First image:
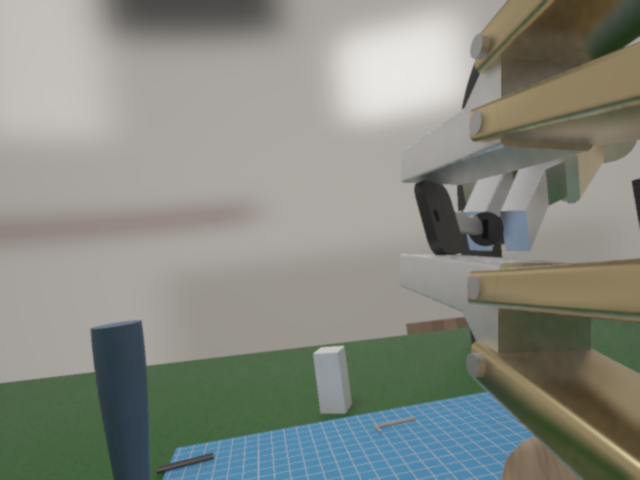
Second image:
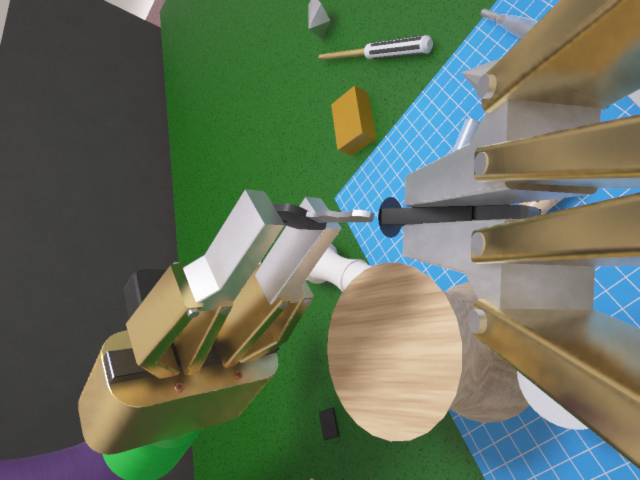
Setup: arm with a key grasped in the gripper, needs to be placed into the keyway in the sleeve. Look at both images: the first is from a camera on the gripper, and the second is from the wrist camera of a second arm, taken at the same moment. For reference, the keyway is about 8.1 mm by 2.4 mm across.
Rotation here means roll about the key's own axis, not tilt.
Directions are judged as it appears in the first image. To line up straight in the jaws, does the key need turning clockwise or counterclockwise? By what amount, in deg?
clockwise, 17°
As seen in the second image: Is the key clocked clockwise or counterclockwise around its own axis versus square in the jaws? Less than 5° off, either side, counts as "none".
clockwise
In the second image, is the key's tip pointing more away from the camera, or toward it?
toward
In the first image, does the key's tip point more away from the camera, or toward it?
away
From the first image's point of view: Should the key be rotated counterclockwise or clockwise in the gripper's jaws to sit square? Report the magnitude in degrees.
clockwise, 17°
